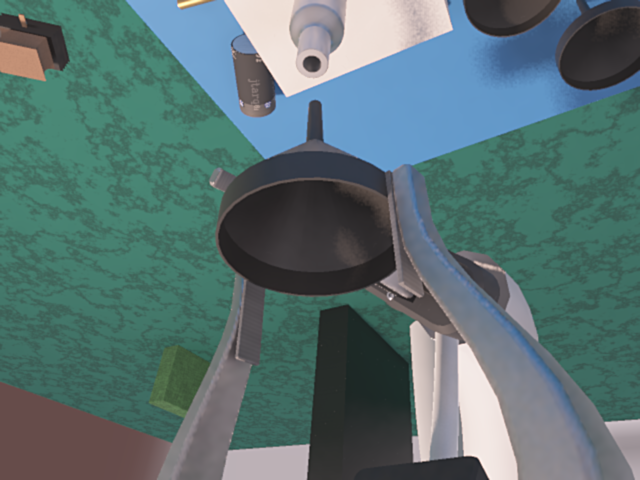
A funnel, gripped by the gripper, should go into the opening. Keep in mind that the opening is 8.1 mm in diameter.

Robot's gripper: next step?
Swing the funnel's rear end 4° to the left, pivoting on its tip. Shift the funnel 0.34 cm to the left and 0.21 cm nearer to the camera. Then slide it straight in.
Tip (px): (315,105)
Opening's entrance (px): (312,64)
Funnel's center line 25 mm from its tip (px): (314,148)
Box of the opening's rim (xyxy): [302, 55, 321, 72]
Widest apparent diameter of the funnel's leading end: 14 px
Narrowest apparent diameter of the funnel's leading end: 11 px
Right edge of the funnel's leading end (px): (321,106)
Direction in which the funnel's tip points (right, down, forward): [0.00, -0.80, 0.60]
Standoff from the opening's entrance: 2.45 cm
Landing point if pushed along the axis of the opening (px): (319,69)
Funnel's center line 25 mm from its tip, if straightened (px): (310,148)
